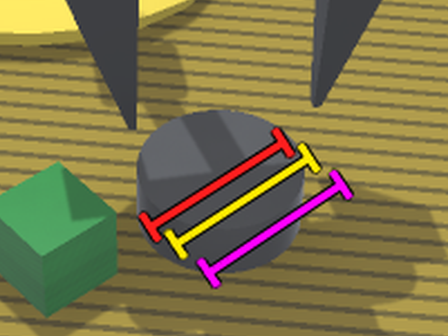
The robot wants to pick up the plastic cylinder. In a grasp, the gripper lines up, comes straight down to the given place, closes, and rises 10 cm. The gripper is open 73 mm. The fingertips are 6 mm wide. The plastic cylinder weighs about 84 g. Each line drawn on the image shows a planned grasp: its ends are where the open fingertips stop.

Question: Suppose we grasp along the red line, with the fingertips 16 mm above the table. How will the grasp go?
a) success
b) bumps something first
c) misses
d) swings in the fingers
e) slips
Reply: a
